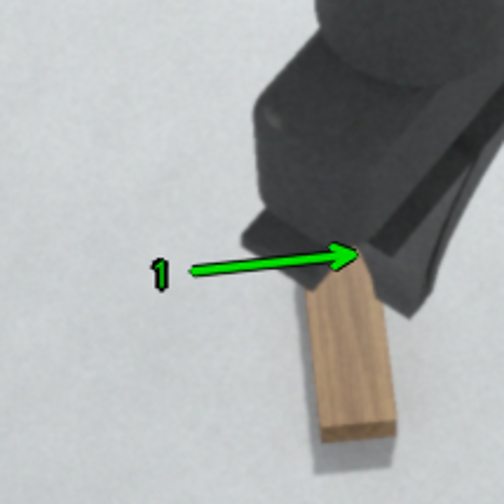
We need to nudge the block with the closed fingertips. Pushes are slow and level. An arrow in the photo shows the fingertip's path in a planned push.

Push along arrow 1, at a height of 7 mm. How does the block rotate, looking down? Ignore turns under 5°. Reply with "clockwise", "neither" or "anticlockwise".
clockwise
